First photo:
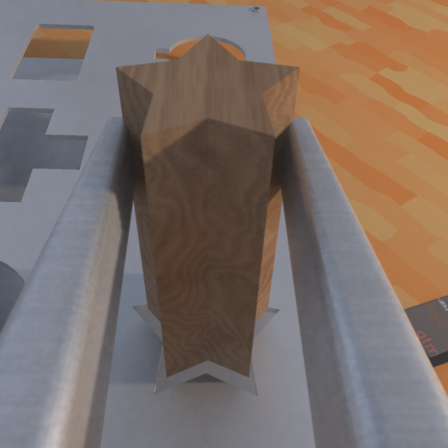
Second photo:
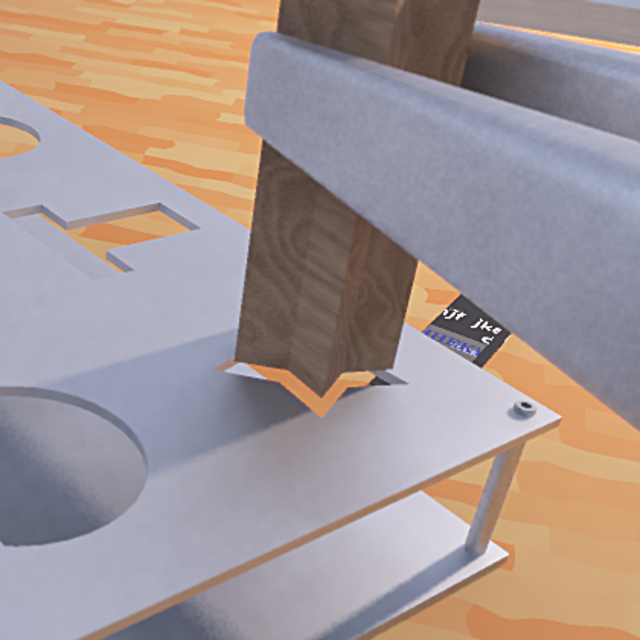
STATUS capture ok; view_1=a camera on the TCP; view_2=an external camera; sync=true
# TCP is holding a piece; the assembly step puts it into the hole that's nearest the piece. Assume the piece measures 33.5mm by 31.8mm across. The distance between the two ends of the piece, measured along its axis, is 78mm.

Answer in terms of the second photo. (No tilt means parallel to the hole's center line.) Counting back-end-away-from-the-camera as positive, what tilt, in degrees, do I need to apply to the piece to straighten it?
2 degrees
